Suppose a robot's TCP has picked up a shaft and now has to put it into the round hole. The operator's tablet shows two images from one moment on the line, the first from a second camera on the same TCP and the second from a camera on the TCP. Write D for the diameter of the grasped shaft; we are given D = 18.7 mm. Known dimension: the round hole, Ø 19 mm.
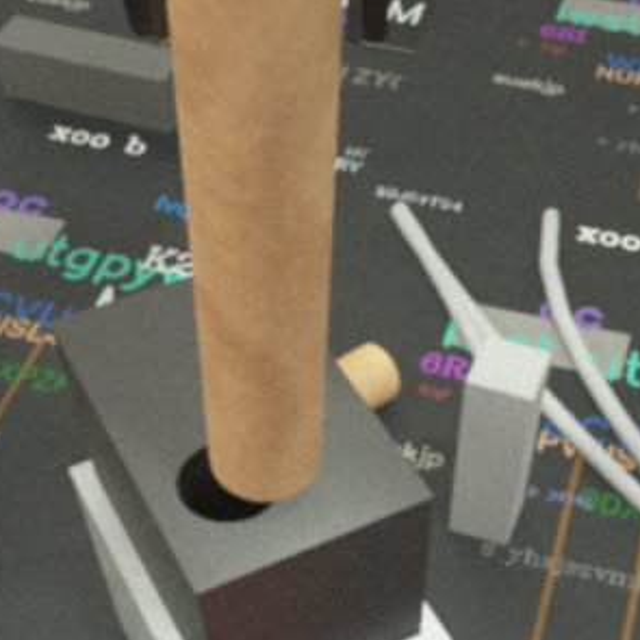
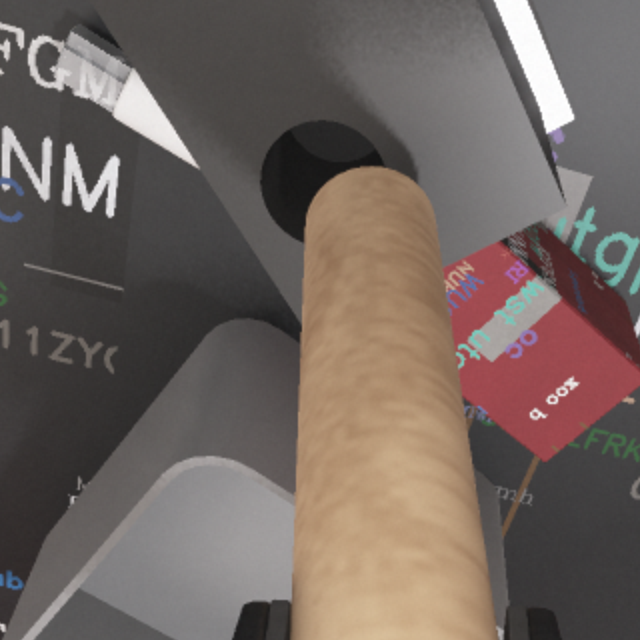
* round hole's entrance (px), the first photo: (229, 481)
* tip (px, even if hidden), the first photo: (265, 461)
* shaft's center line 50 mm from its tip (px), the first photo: (260, 226)
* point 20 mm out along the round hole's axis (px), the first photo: (217, 400)
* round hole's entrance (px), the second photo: (324, 186)
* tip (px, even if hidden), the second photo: (370, 224)
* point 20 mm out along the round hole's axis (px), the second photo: (313, 244)
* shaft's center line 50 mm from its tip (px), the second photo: (382, 443)
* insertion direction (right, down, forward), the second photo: [0.03, -0.66, 0.75]
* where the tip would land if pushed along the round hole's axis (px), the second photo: (372, 202)
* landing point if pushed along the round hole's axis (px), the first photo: (269, 492)
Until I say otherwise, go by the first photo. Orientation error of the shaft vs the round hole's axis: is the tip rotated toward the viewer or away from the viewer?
away
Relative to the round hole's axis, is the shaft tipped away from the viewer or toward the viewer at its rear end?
toward
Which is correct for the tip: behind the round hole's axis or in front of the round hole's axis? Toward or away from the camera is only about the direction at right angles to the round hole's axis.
in front
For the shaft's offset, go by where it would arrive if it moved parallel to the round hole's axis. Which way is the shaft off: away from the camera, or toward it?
toward
